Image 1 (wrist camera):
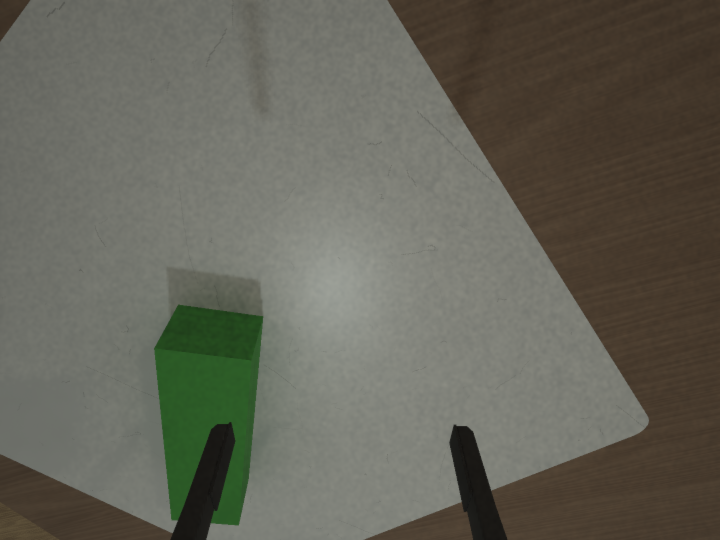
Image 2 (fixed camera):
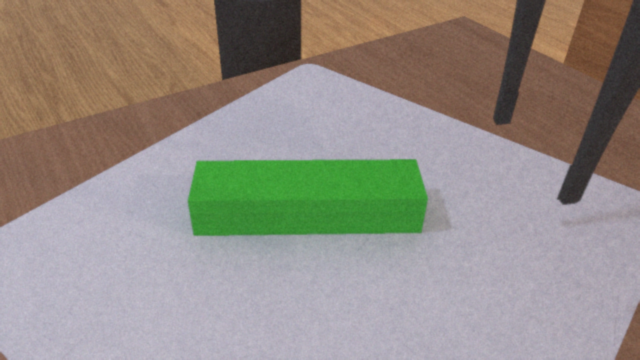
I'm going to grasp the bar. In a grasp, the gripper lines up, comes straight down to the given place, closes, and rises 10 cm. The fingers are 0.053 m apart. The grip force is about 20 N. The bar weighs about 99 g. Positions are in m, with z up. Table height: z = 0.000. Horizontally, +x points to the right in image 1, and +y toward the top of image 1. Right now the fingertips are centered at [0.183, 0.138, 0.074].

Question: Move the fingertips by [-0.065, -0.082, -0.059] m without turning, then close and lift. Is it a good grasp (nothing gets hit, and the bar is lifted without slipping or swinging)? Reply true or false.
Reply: true

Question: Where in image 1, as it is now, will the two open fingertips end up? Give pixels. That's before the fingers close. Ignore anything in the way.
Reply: [151, 433] and [266, 434]

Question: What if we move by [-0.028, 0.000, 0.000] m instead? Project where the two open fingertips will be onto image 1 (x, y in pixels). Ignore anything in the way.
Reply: [118, 432] and [338, 434]

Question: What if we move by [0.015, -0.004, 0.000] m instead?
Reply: [297, 440] and [509, 441]

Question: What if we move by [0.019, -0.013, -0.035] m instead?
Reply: [324, 361] and [483, 364]

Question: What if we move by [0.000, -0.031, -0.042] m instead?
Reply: [274, 382] and [419, 384]

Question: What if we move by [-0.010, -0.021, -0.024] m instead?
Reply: [229, 406] and [397, 408]

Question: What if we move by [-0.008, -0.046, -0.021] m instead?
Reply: [245, 462] and [399, 463]

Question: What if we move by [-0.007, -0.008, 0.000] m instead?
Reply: [211, 450] and [421, 452]
